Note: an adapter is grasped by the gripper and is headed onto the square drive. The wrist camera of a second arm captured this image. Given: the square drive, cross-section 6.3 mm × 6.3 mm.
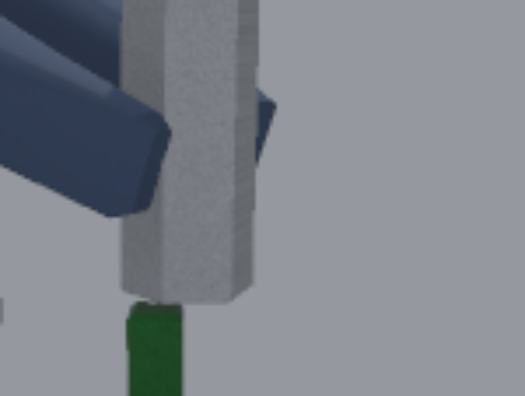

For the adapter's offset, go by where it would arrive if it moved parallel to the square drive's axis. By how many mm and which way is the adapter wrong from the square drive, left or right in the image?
3.6 mm right
